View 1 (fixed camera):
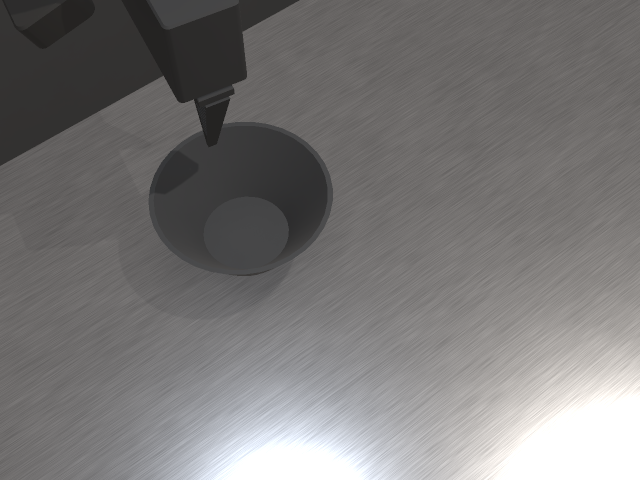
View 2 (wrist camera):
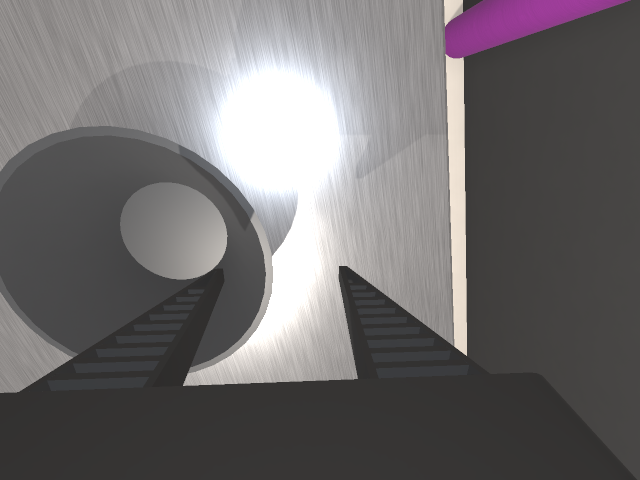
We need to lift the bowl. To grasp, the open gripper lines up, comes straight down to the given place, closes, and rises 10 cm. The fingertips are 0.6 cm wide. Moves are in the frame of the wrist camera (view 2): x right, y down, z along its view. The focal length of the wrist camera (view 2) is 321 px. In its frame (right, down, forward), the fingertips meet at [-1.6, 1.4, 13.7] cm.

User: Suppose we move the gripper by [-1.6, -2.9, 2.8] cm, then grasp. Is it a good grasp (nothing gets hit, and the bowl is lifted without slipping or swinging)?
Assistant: No.

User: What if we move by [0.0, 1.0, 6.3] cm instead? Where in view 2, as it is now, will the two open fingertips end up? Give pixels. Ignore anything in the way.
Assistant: [254, 280] and [332, 278]
